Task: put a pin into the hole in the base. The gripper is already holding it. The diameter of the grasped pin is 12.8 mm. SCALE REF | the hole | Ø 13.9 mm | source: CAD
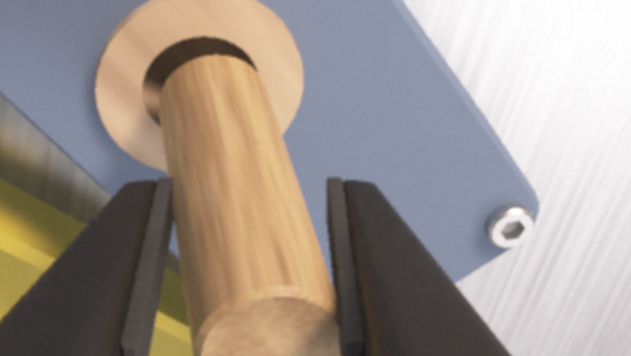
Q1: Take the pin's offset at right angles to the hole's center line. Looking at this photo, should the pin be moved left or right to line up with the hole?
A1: It should be moved left.
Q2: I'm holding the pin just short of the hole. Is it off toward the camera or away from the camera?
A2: It's off away from the camera.
